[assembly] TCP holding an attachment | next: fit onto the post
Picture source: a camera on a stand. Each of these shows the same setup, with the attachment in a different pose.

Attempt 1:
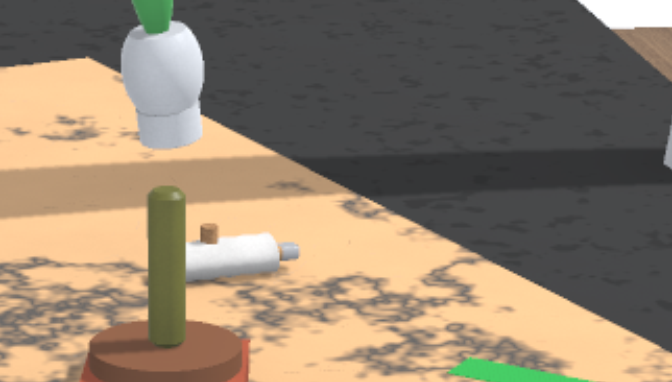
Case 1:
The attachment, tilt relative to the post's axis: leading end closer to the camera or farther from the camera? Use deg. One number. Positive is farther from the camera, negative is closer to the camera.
4.7

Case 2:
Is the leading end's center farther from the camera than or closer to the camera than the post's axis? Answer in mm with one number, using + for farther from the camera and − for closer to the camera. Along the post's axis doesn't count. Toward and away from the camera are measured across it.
-1
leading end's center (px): [171, 138]

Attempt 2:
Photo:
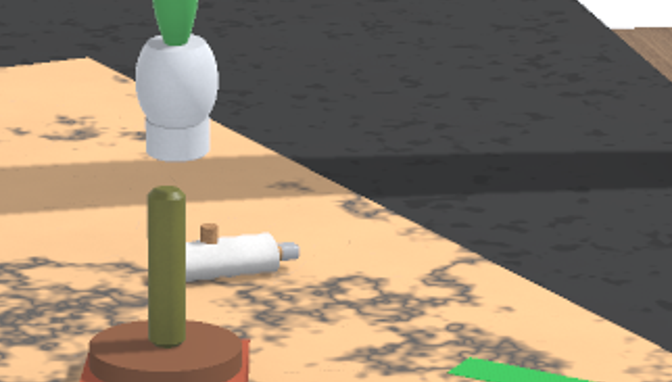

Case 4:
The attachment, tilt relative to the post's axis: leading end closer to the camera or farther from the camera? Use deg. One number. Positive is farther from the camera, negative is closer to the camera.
4.9

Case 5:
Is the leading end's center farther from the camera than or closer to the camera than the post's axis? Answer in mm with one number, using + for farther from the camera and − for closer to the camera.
-4
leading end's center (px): [177, 151]

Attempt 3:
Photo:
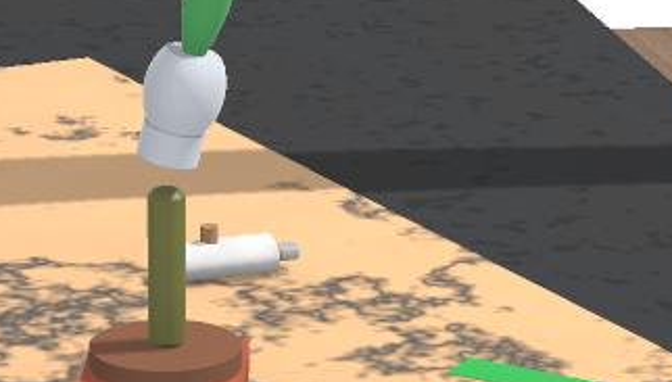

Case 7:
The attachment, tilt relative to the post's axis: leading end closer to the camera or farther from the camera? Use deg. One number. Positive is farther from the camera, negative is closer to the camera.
3.2

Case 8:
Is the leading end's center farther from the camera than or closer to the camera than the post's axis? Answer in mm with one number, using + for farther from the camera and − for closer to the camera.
0
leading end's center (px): [166, 158]

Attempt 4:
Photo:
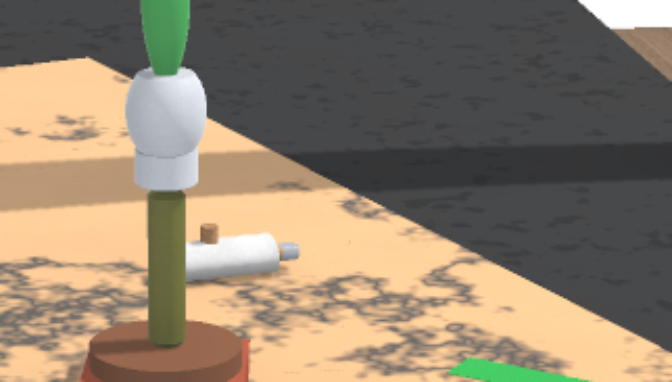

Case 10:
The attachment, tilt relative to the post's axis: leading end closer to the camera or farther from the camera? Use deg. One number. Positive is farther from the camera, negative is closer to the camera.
0.0

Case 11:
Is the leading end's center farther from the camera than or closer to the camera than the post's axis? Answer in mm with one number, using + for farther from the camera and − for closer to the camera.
0
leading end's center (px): [166, 182]

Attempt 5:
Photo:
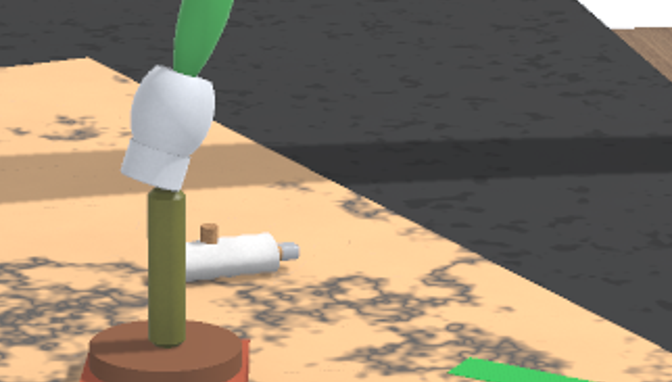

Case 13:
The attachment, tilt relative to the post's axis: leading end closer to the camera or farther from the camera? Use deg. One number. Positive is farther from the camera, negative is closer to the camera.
-10.2

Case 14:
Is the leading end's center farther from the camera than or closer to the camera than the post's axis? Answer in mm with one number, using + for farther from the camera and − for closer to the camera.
-2
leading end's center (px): [149, 181]

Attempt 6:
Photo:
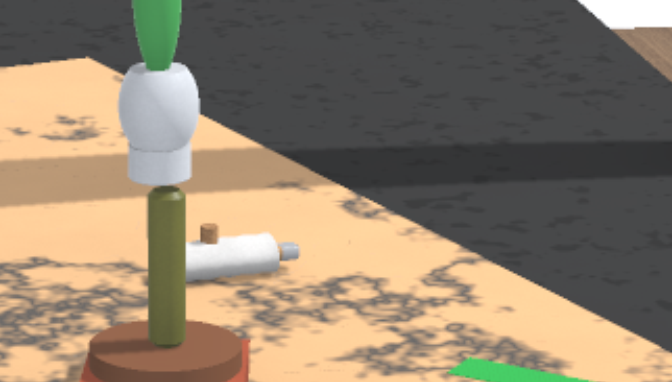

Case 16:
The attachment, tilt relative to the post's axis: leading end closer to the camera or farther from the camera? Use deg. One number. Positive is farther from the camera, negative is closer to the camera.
0.3

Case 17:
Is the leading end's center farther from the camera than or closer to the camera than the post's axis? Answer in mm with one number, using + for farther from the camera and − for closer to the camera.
3
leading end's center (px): [159, 177]

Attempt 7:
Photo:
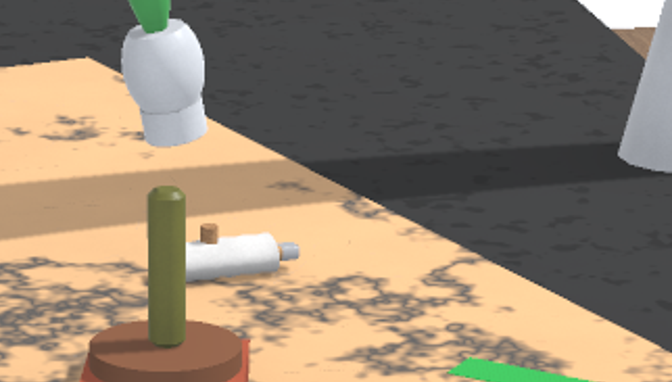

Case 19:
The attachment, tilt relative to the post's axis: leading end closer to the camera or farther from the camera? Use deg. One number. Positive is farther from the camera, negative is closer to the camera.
4.7

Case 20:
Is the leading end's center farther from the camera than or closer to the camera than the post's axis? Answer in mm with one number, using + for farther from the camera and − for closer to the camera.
2
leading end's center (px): [176, 135]

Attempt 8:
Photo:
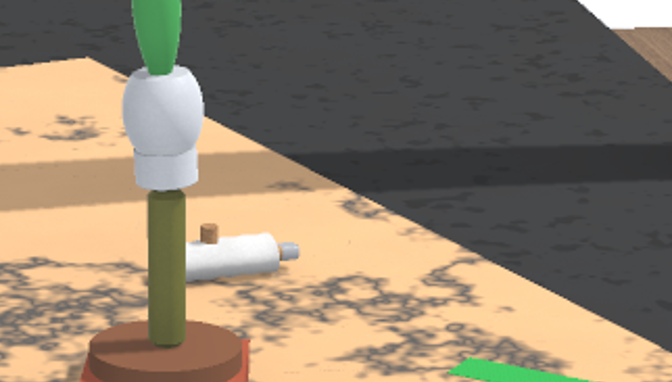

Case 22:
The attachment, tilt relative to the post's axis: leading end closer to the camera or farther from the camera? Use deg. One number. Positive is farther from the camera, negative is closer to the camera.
0.8

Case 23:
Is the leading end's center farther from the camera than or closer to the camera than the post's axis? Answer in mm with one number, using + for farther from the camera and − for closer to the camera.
0
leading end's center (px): [166, 181]
